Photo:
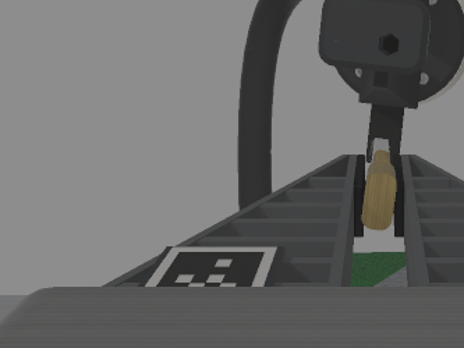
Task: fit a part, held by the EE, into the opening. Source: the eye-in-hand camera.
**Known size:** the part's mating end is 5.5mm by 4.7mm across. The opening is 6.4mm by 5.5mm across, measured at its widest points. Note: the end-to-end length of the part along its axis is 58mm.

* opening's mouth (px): (388, 44)
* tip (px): (379, 147)
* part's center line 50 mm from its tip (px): (379, 190)
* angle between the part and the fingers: 8°

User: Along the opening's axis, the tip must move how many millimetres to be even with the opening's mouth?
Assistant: Unclear from nearly end-on: about 0 to 13 mm. A side view would help.
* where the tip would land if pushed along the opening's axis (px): (379, 145)

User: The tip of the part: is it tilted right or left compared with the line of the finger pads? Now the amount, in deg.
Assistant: 0°

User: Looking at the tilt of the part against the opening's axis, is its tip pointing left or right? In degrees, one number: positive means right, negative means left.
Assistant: -5

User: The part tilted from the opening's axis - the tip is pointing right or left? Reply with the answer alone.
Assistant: left

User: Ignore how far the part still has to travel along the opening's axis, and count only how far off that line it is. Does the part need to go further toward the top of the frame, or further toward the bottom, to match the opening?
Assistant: Further toward the top

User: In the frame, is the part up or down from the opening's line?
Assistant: It's down from the line in the frame.
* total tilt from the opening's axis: 5°
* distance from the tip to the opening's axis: 30 mm
